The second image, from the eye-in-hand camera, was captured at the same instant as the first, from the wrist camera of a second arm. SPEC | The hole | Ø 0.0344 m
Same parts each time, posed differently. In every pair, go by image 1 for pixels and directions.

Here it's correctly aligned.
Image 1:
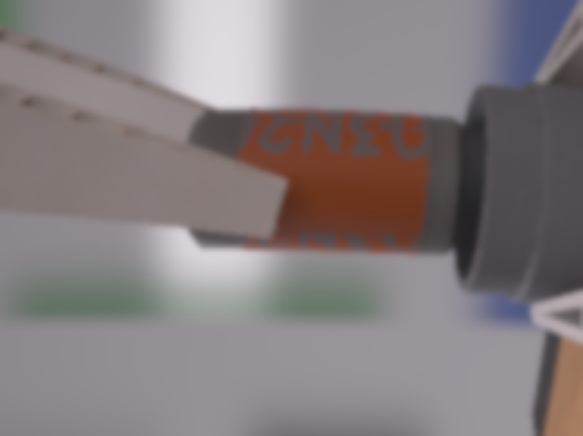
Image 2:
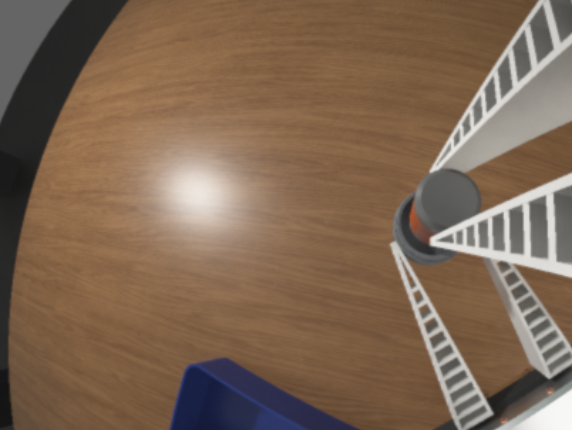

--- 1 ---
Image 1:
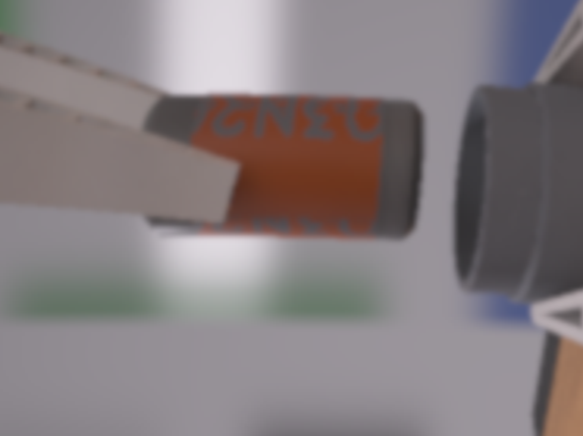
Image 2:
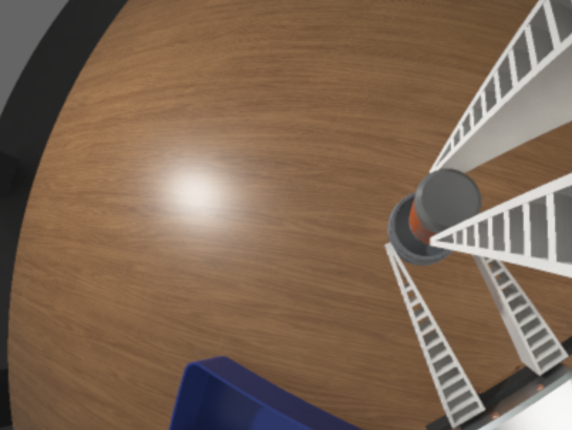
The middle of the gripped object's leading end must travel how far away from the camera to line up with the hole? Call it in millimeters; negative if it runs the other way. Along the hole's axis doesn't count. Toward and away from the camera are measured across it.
1.1
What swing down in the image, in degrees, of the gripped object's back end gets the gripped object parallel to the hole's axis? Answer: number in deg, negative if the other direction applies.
0
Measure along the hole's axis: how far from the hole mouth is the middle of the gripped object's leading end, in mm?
9.5 mm

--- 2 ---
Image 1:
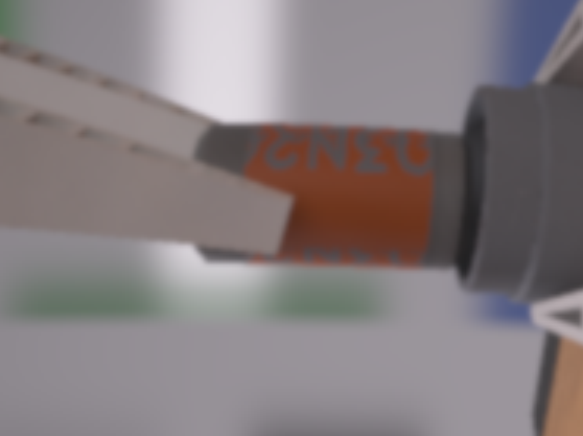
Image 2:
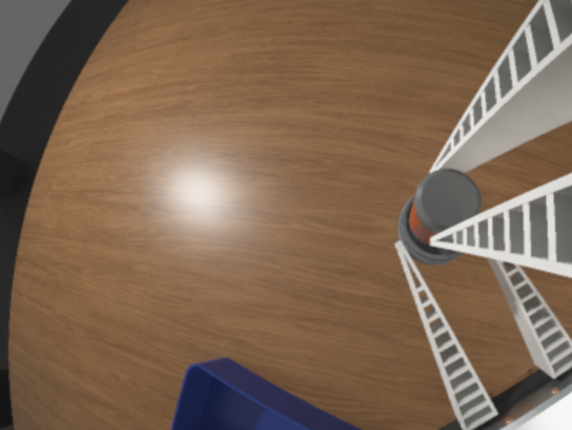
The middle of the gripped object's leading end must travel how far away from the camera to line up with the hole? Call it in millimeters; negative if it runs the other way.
-0.8
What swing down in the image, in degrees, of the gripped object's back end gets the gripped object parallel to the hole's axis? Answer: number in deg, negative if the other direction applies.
0
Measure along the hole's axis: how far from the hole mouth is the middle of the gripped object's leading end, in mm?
0.7 mm

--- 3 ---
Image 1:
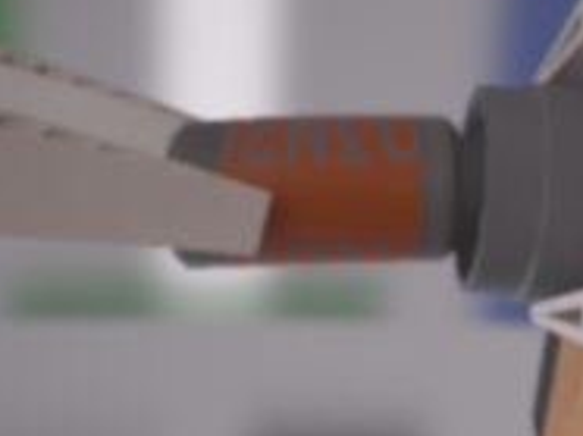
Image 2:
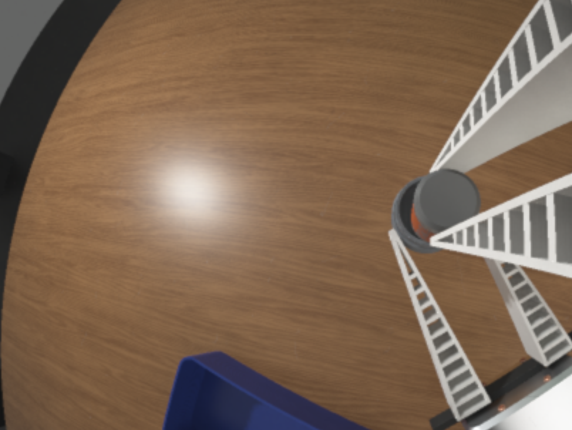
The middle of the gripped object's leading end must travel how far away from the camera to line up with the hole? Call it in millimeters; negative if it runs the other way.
6.5
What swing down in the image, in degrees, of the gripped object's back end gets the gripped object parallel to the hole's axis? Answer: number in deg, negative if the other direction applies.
-3
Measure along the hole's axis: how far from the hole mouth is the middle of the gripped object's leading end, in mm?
3.5 mm

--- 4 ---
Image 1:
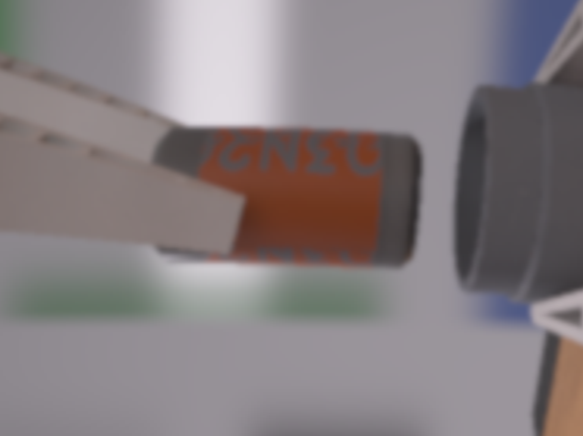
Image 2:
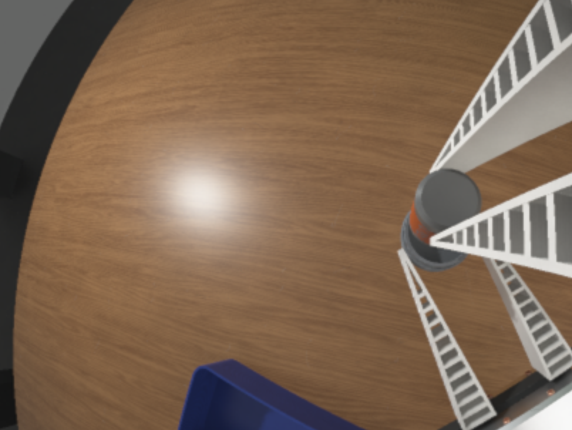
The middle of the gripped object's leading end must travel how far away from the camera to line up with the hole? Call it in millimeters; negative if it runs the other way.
-4.4
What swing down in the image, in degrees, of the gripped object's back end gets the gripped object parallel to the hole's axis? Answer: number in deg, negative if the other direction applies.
0
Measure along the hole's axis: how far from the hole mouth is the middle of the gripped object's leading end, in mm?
9.1 mm

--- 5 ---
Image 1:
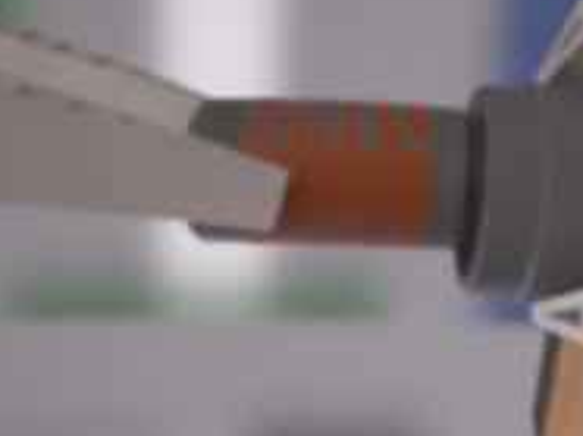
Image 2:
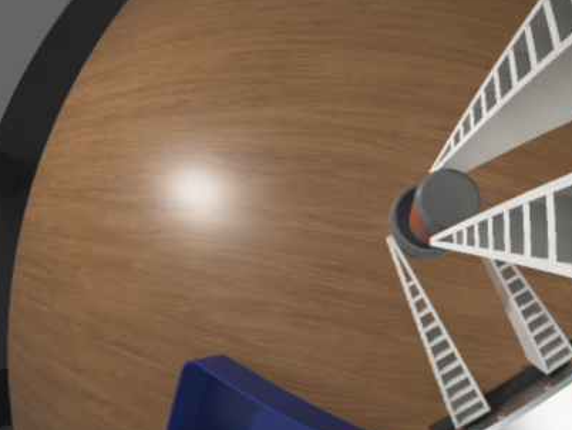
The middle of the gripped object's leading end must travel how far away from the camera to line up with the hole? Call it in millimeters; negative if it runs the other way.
3.7
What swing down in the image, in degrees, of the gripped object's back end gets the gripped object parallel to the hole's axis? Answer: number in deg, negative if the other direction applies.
0
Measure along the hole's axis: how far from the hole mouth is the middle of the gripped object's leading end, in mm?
1.1 mm
